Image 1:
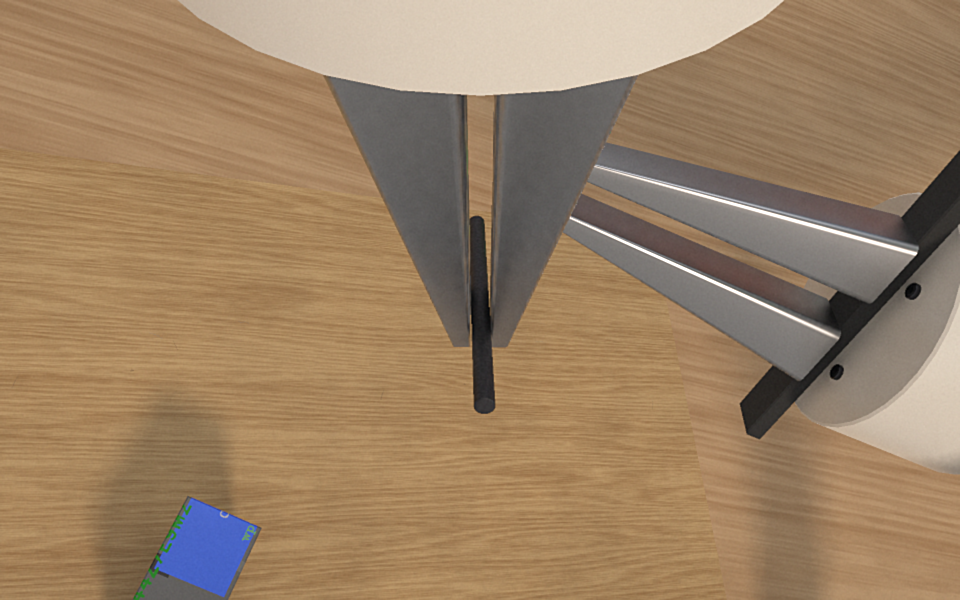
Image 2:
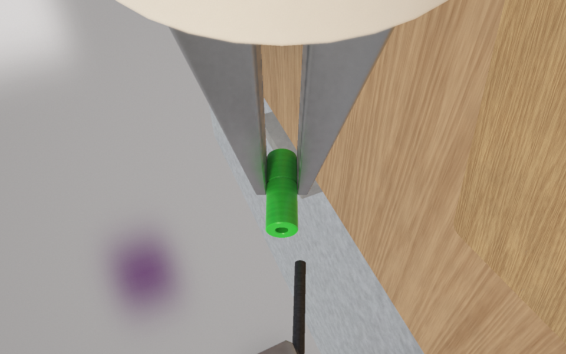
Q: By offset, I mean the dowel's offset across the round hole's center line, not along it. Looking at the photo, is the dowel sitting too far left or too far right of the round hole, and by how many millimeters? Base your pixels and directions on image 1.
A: Too far left, 18.3 mm
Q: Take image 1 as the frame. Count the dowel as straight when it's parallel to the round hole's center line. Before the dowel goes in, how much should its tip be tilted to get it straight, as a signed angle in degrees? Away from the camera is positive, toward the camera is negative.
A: -2°
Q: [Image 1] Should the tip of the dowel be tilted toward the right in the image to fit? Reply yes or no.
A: yes
